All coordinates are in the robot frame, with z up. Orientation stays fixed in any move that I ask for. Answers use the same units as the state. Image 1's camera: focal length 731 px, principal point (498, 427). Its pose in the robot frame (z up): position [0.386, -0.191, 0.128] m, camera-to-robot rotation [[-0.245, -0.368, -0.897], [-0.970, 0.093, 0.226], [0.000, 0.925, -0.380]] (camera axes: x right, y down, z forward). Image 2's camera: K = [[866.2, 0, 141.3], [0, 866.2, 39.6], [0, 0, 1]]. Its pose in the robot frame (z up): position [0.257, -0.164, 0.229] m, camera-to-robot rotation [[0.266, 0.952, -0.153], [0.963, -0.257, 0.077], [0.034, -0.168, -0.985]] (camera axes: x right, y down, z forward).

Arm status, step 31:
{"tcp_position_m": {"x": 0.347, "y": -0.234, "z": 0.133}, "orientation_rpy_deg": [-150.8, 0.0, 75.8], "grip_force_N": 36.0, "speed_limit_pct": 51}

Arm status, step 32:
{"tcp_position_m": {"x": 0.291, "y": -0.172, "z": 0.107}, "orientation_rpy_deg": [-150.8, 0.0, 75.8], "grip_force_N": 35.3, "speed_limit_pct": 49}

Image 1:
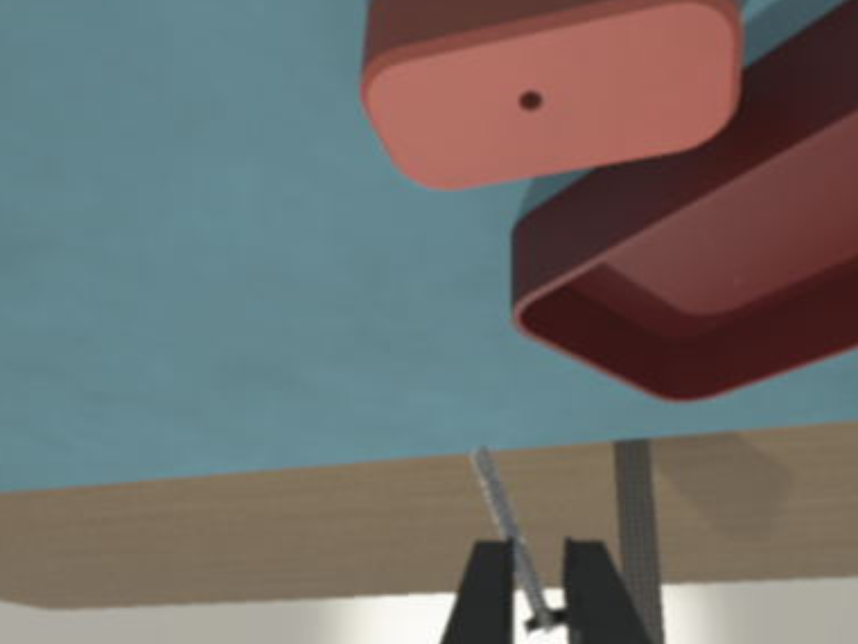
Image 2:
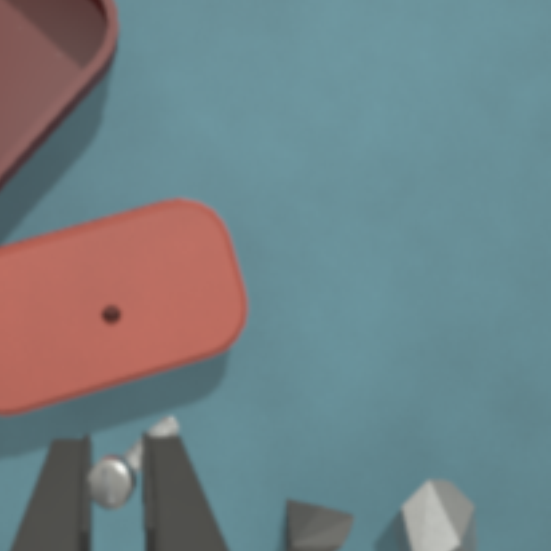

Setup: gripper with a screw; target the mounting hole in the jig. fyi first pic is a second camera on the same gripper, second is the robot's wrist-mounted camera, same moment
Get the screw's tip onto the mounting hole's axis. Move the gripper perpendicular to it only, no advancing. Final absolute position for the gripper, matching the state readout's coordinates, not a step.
{"x": 0.283, "y": -0.179, "z": 0.107}

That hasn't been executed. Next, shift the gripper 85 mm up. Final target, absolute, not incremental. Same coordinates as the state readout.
{"x": 0.291, "y": -0.172, "z": 0.192}
